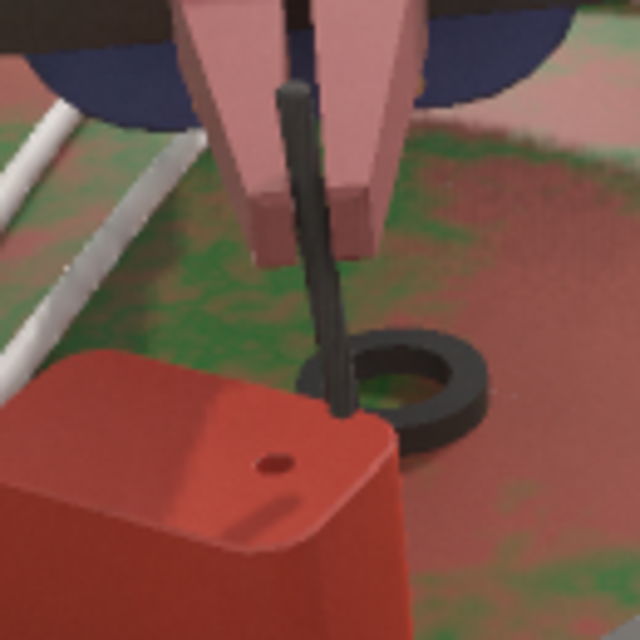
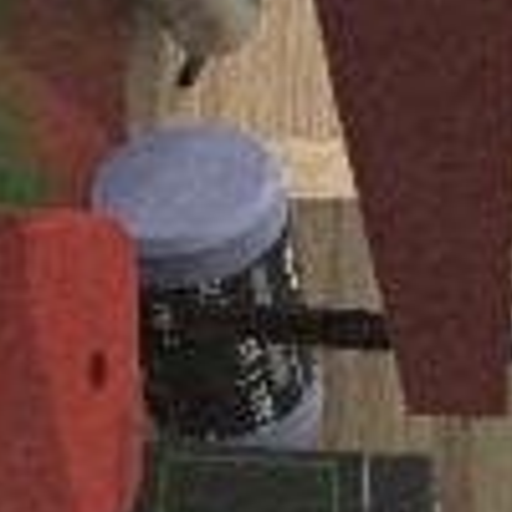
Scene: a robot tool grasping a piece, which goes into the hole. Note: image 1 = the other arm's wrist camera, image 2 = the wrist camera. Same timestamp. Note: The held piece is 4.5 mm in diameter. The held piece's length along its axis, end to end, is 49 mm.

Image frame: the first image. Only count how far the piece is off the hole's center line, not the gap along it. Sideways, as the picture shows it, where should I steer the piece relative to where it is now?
Further left
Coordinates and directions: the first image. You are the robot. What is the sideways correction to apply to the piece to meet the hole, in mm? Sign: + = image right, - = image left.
-10.4 mm
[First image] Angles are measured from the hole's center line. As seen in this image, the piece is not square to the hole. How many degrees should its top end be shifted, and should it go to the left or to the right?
3 degrees, to the right
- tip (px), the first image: [344, 413]
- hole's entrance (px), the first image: [274, 463]
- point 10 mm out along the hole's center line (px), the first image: [267, 403]
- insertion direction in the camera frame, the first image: [0.06, 0.83, 0.56]
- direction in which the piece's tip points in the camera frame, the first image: [0.11, 0.82, 0.56]
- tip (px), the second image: [188, 317]
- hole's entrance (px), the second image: [99, 373]
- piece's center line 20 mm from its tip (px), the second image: [358, 330]
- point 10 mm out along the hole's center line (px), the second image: [185, 378]
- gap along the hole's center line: 7.5 mm
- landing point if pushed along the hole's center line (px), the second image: [127, 315]
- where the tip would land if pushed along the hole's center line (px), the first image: [349, 459]
